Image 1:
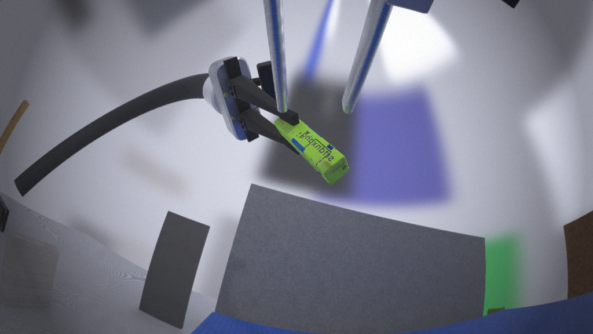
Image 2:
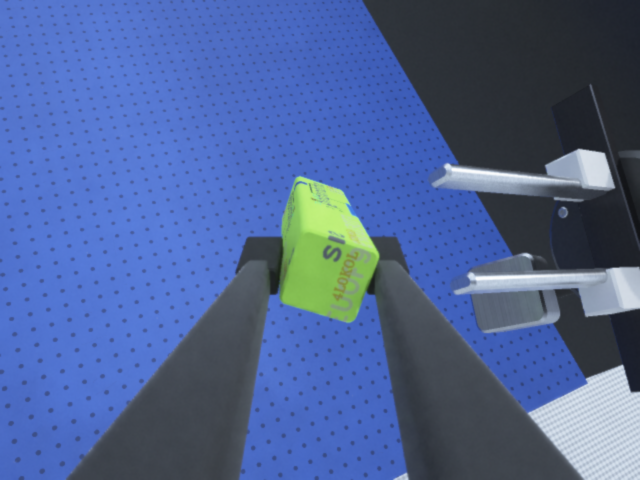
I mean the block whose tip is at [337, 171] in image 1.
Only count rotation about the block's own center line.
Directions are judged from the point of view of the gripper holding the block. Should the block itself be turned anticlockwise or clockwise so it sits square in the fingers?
anticlockwise
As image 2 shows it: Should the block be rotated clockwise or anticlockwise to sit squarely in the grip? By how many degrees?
anticlockwise, 19 degrees
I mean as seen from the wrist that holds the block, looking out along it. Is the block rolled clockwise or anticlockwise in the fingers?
clockwise
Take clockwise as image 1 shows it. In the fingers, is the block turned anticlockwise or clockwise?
anticlockwise
